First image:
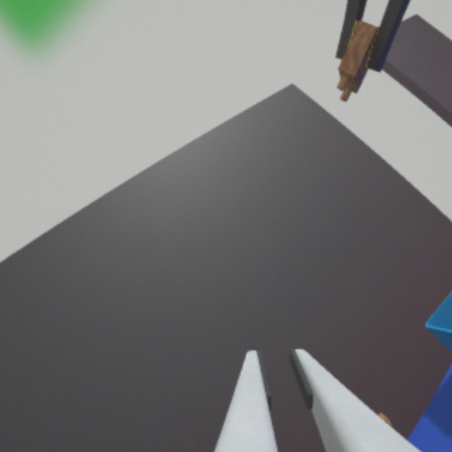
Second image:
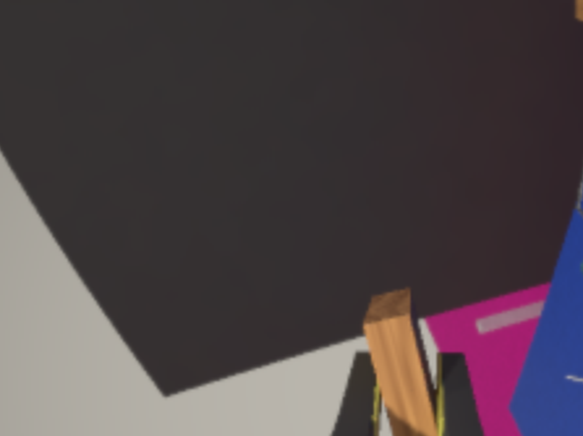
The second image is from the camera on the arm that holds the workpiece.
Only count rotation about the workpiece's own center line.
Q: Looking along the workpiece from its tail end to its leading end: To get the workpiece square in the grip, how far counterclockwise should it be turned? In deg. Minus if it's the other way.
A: -14.4

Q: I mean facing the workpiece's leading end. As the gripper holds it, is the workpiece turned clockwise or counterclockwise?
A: Clockwise

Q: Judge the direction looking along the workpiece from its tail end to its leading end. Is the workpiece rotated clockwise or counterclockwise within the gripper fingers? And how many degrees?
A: 14.4° counterclockwise
